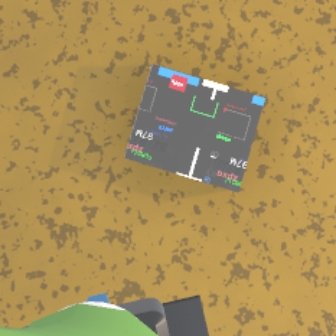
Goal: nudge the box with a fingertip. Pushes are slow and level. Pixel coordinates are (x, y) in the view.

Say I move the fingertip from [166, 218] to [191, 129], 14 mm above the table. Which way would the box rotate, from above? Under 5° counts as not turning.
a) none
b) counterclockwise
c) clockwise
a
